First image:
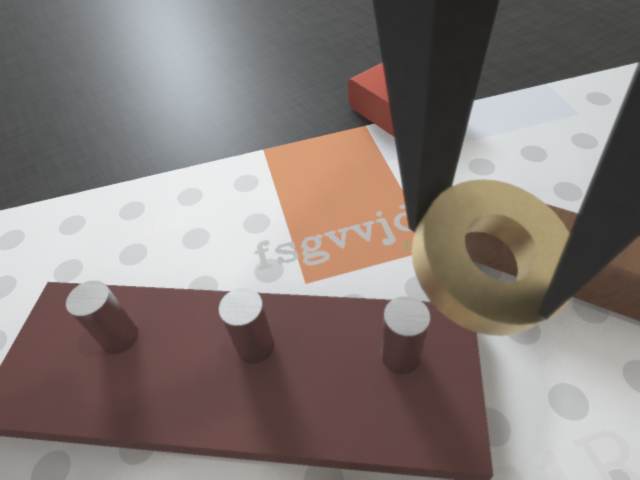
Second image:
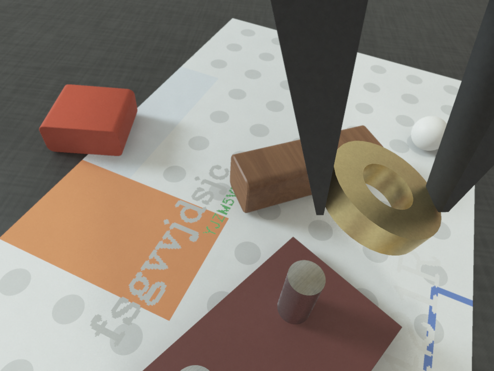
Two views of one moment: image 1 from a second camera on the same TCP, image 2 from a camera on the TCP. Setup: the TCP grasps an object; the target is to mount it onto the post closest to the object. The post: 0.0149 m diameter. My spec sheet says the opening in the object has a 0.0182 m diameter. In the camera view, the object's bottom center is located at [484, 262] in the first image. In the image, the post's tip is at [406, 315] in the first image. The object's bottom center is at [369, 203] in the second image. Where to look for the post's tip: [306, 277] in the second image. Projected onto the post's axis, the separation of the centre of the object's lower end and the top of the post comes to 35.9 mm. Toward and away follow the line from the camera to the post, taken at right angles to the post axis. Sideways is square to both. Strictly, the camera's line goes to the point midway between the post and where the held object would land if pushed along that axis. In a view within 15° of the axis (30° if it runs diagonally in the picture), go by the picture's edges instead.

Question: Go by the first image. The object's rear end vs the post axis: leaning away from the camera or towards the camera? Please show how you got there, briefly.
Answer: Bottom at [484, 262]
10 mm back along its center line: [502, 246]
If it were straight, that would be at [492, 238]
The difference has a component of 4.6 px towards the camera
At about 3.1 px/mm, that's 4.6 / 3.1 = 1.5 mm
Its rear end leans asin(1.5 / 10) = 9° that way, so its bottom points away from the camera
=> Towards

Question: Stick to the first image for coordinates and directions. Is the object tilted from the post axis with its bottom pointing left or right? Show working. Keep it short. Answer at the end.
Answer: Bottom at [484, 262]
10 mm back along its center line: [502, 246]
If it were straight, that would be at [492, 238]
The difference has a component of 11.0 px right
At about 4.38 px/mm, that's 11.0 / 4.38 = 2.5 mm
Its rear end leans asin(2.5 / 10) = 14° that way, so its bottom points left
=> Left

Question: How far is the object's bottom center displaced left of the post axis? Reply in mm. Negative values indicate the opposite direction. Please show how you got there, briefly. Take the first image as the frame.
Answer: Bottom at [484, 262], post at [406, 315]
Gap along the axis ≈ 35.9 mm
Pushed straight on, it lands at [461, 330]
Its miss has a component of 56.6 px right
Scale that way ≈ 3.21 px/mm
Offset = 56.6 / 3.21 = 17.6 mm
=> -17.6

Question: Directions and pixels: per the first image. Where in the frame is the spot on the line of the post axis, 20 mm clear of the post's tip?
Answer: [411, 280]

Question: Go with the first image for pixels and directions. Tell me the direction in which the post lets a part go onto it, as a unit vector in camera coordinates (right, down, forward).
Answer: [0.07, 0.64, 0.77]

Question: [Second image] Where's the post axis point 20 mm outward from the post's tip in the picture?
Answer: [317, 250]

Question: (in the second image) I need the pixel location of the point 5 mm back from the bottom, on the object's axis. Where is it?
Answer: [379, 194]

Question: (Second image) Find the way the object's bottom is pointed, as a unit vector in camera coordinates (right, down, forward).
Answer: [-0.36, 0.61, 0.70]

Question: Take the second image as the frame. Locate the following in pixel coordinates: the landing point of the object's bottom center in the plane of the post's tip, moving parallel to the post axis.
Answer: [341, 257]

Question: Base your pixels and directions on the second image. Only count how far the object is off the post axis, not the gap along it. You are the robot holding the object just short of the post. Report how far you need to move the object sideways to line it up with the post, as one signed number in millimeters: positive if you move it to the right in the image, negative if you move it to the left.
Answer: -8.7 mm

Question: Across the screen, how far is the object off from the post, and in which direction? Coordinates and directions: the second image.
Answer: 8.7 mm to the right

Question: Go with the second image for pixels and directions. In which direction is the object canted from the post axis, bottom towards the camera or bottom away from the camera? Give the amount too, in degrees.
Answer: 9 degrees towards

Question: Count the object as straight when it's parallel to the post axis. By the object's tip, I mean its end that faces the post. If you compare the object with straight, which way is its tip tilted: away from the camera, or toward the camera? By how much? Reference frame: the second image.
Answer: Toward the camera, 9 degrees
